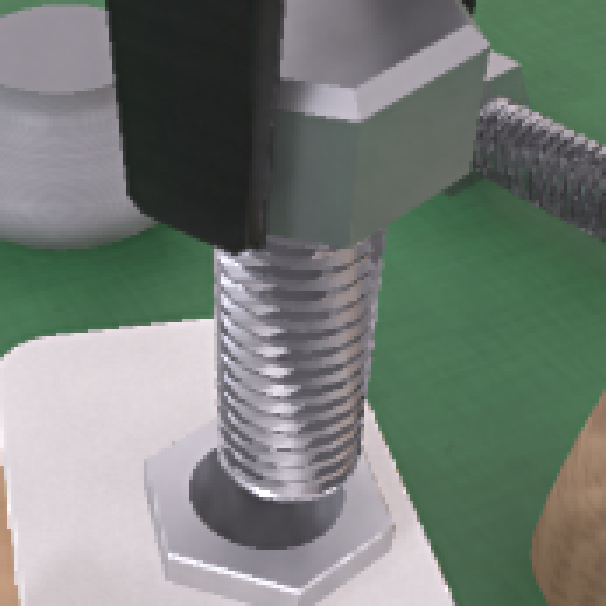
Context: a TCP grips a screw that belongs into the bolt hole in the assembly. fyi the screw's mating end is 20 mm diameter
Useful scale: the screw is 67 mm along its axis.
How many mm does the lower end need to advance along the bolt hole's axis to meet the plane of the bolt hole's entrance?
3.6 mm
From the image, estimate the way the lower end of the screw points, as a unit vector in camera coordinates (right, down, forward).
[0.06, 0.67, 0.74]
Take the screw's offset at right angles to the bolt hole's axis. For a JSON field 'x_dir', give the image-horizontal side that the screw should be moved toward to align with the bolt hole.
left
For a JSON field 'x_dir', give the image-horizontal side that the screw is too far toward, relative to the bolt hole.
right
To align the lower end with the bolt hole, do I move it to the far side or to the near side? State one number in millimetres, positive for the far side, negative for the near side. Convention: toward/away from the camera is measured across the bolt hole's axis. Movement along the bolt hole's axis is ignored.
-4.6
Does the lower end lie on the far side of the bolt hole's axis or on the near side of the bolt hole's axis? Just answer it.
Far side
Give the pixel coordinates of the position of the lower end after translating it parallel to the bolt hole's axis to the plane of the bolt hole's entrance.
[286, 469]
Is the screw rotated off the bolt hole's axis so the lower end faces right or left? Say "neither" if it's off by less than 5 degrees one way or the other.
neither
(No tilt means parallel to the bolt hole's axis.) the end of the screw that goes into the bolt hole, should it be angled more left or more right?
left
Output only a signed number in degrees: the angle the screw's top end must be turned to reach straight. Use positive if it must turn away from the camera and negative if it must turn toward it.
4
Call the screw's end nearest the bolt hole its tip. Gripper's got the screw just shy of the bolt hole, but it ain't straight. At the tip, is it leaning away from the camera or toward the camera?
Away
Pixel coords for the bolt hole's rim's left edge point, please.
[189, 482]
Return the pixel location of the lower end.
[288, 450]
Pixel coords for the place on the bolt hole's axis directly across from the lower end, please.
[268, 472]
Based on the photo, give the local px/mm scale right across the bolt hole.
7.4
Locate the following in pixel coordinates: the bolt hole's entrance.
[266, 490]
